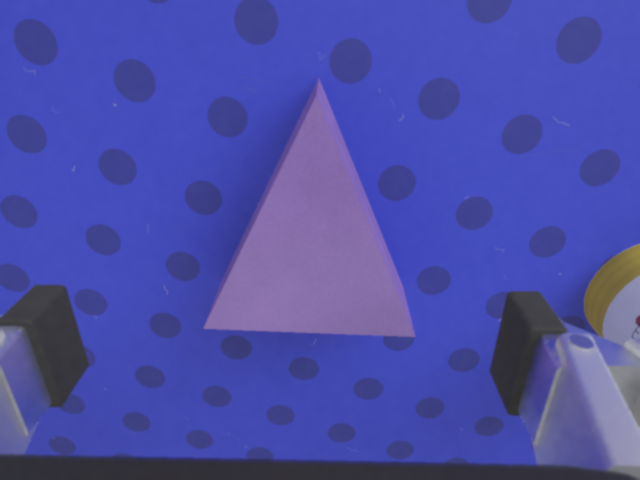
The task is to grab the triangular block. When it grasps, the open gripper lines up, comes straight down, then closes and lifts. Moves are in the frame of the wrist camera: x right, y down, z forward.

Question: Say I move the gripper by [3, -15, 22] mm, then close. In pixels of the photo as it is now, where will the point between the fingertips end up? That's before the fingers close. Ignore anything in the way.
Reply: [301, 267]

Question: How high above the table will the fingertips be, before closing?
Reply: 37 mm

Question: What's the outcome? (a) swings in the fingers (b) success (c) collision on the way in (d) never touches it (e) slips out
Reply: d

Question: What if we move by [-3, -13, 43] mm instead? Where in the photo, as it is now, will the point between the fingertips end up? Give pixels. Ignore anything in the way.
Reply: [288, 270]

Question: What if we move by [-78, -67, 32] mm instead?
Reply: [56, 104]
